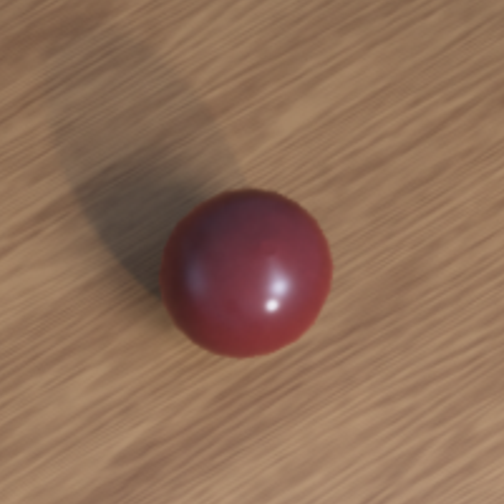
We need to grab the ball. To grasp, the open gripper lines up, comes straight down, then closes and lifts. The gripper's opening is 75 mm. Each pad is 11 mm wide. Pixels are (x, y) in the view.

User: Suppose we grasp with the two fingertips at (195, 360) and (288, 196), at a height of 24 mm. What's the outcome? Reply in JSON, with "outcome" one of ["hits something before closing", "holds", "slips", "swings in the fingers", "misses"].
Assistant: {"outcome": "holds"}
